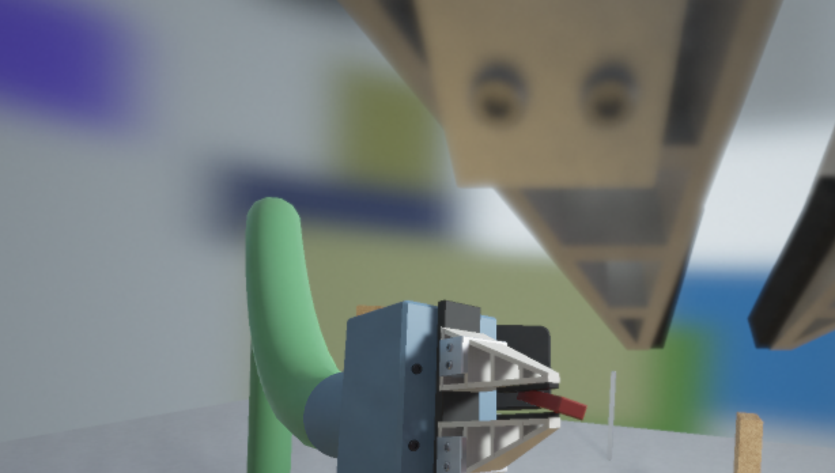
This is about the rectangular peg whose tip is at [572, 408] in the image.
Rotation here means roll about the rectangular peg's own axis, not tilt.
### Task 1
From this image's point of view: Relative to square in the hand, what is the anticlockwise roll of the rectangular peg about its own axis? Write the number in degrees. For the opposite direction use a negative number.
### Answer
-18.4
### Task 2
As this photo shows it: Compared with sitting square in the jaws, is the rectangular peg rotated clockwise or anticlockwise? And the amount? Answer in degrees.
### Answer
18.4° clockwise
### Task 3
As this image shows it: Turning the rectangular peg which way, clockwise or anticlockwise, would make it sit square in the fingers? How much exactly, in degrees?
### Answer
18.4° anticlockwise
